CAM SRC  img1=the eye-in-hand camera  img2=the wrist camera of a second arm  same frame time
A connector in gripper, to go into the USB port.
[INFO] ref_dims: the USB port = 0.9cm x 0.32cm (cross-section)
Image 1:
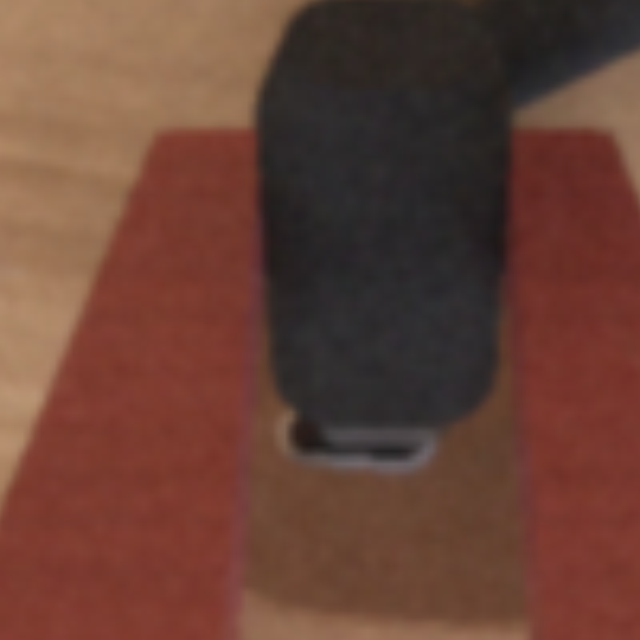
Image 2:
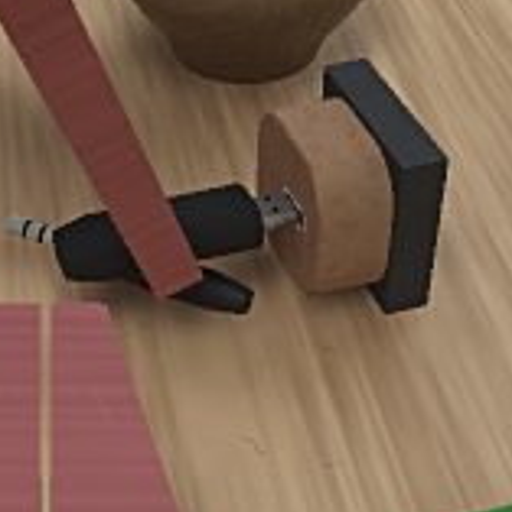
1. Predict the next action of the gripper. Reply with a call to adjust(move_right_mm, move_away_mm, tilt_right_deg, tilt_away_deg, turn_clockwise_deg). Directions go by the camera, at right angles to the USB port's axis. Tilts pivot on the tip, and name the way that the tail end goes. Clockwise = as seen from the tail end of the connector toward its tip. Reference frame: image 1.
adjust(-1.8, -0.4, 0, 0, 5)

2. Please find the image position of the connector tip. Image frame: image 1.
(384, 429)

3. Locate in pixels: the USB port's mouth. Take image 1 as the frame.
(356, 436)

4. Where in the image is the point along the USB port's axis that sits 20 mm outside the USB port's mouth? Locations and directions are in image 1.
(353, 267)

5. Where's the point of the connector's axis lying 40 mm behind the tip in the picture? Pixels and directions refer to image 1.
(384, 50)

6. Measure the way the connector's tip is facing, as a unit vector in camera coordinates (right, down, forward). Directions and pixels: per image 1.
[0.00, 0.61, 0.79]

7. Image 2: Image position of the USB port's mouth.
(294, 209)

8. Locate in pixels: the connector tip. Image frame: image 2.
(289, 206)

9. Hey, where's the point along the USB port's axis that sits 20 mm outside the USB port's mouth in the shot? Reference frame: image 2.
(182, 233)

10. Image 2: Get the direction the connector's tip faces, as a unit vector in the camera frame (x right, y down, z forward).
[0.97, -0.21, 0.14]

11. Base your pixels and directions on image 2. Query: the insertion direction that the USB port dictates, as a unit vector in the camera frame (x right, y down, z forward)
[0.97, -0.21, 0.14]

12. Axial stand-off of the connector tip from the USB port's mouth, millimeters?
0.1 mm

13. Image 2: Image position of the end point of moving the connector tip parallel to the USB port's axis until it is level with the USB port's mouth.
(290, 206)

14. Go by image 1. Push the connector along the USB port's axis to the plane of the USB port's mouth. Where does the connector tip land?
(384, 430)
